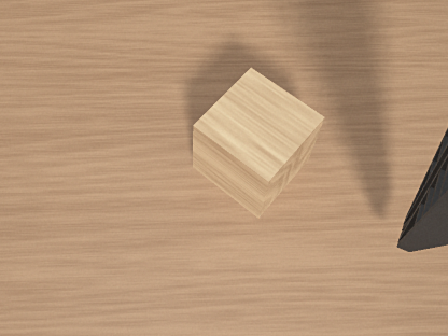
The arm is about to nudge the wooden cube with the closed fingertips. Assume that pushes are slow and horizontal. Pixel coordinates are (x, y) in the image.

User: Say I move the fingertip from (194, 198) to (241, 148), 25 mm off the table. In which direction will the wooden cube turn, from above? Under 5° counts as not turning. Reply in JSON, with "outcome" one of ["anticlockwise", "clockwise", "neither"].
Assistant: {"outcome": "neither"}
